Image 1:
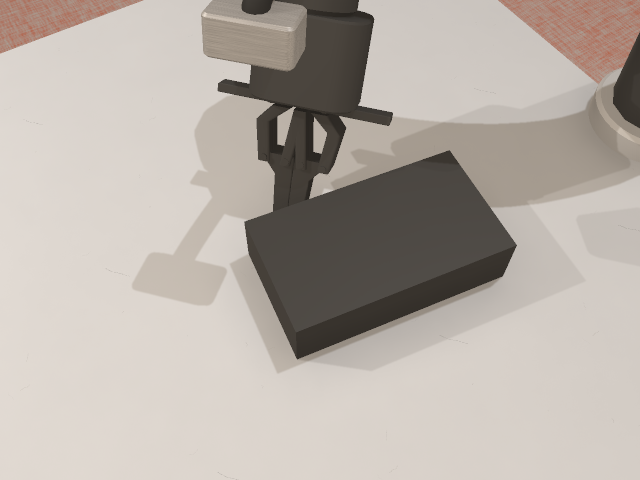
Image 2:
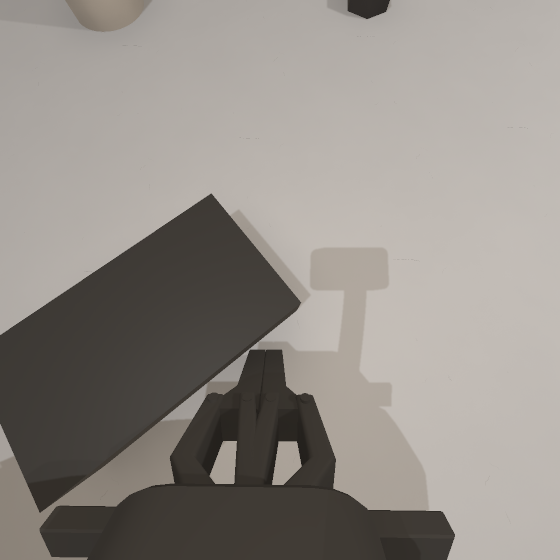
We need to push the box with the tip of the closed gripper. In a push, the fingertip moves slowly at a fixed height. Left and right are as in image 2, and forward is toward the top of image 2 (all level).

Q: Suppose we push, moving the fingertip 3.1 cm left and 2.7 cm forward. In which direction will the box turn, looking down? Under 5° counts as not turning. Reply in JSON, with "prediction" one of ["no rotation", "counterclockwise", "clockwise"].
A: {"prediction": "counterclockwise"}

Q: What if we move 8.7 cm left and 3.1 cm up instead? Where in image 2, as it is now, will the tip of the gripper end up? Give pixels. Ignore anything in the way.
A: (86, 368)
